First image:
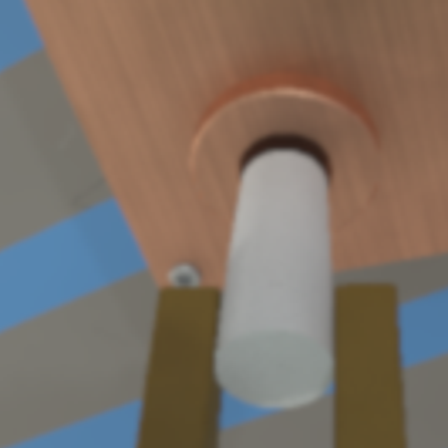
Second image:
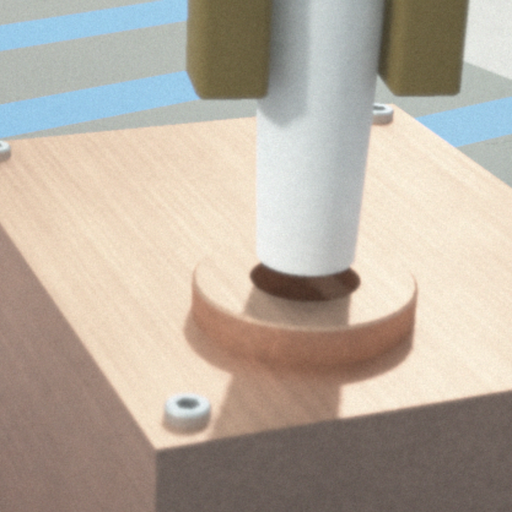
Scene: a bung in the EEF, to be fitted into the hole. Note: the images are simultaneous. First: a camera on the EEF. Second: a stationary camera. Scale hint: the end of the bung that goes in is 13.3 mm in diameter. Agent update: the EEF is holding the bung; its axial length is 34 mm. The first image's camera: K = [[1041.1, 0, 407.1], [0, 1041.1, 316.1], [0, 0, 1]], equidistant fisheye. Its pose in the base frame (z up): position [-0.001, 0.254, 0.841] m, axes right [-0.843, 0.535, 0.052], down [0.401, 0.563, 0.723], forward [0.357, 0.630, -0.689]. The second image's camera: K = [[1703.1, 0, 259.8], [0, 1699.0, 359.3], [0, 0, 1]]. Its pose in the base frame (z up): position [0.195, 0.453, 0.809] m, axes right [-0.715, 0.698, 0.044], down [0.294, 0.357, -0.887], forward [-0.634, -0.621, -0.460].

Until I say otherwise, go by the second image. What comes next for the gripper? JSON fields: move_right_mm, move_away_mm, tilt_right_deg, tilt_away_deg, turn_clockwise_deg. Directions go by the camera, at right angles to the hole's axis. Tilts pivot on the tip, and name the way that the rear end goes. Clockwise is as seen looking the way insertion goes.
{"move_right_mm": 0.1, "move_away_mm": 0.1, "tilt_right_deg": 0, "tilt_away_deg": 0, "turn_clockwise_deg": 0}

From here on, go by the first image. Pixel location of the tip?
(284, 184)

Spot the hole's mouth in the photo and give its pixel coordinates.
(285, 170)

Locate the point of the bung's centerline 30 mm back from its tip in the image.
(275, 343)

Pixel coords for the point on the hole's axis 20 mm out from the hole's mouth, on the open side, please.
(280, 267)

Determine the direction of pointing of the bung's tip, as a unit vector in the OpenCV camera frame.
[-0.05, -0.72, 0.69]

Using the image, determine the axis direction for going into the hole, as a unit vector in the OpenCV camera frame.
[-0.05, -0.72, 0.69]

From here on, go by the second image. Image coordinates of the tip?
(306, 254)

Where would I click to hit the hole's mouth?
(305, 278)

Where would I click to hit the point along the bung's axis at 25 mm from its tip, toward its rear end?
(318, 52)

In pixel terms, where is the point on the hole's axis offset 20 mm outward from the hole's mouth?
(314, 120)

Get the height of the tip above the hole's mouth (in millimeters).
3.1 mm

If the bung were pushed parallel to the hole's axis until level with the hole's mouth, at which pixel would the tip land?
(304, 278)

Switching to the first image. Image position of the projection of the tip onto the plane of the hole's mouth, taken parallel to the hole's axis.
(285, 171)

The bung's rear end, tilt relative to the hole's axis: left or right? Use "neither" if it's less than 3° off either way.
neither
